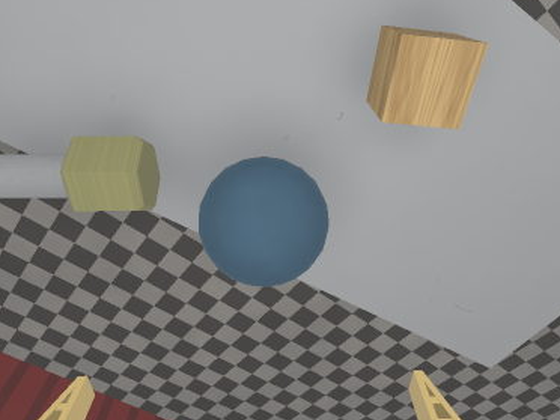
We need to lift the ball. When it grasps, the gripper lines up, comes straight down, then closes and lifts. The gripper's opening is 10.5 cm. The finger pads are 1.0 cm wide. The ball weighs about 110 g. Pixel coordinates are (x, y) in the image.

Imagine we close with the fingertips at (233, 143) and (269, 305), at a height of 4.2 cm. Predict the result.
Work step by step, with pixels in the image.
Way in: clear.
The fingers overlap it by 2.9 cm from their tips.
Width at the pads: 6.7 cm
Once gripped, the pads press on it about 10° from head-on.
Weight: about 110 g
Center of mass: (264, 221), 0.6 cm horizontally from the middle of where it's gripped
The pads can hold that.
Answer: It's held firmly, and lifts cleanly.
